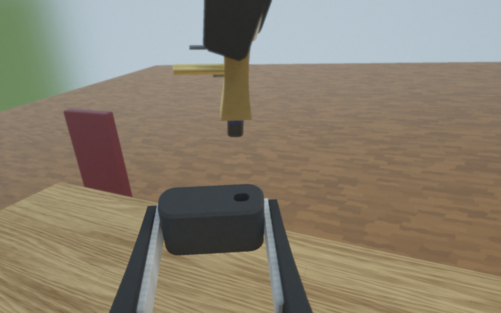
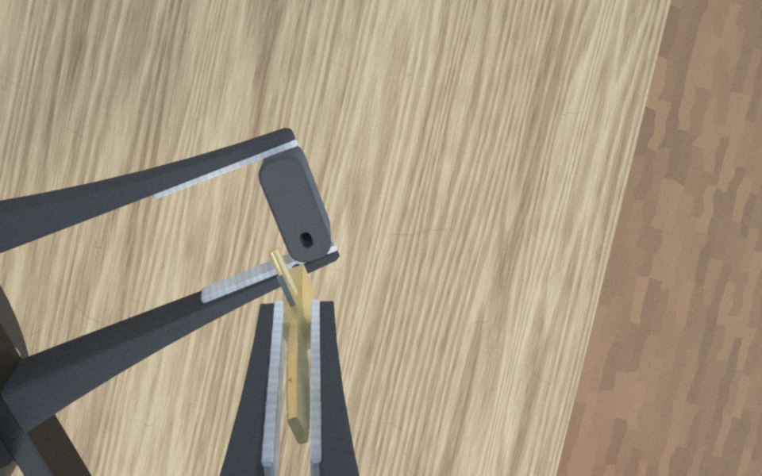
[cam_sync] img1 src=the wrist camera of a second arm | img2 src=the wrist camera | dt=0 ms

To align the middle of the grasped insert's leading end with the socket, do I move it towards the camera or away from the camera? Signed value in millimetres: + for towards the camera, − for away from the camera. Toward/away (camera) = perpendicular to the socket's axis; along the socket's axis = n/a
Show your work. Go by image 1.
Image 1: tip at [235, 134], socket at [241, 197]
Image 2: tip at [298, 270], socket at [306, 240]
Let g be the gap along the axis, d the offset away from image 1's camera, and s the offset to the right in image 1
s ≈ -0.9 mm
In image 1 it looks 14.5 mm out along the axis: 0.7 g + 0.71 d = 14.5
In image 2 it looks -1.4 mm across the axis (right is positive): 0.93 d + 0.38 s = -1.4
Solving: g = 21.9 mm, d = -1.1 mm
So: -1.1
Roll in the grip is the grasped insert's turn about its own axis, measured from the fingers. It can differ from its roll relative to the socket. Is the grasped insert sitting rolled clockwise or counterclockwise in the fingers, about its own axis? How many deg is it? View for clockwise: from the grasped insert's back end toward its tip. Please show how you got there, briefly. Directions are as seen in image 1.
Across its tip, its midline runs from [227, 134] to [243, 134]
Square in the fingers, that would run from [227, 132] to [242, 135]
So it's rolled about 19° counterclockwise
So: Counterclockwise, 19°
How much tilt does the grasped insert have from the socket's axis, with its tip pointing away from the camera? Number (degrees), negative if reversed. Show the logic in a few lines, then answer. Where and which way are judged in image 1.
If it were straight, the grasped insert would be seen about 53° from end-on
It's seen about 54° from end-on
Its back end leans 54 - 53 = 1° away from the camera, so its tip points towards the camera
So: -1
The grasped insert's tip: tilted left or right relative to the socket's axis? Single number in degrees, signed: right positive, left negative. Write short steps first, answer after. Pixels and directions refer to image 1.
Tip at [235, 134]
10 mm back along its center line: [235, 97]
If it were straight, that would be at [233, 97]
The difference has a component of 1.9 px right
At about 4.61 px/mm, that's 1.9 / 4.61 = 0.4 mm
Its back end leans asin(0.4 / 10) = 2° that way, so its tip points left
So: -2
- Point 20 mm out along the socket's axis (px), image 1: [239, 137]
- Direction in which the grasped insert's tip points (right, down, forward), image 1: [-0.03, 0.77, 0.63]
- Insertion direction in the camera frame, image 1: [0.01, 0.76, 0.65]
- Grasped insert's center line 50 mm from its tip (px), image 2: [298, 404]
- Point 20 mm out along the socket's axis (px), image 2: [304, 269]
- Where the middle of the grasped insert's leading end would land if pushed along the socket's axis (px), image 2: [301, 238]
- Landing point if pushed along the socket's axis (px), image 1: [237, 200]
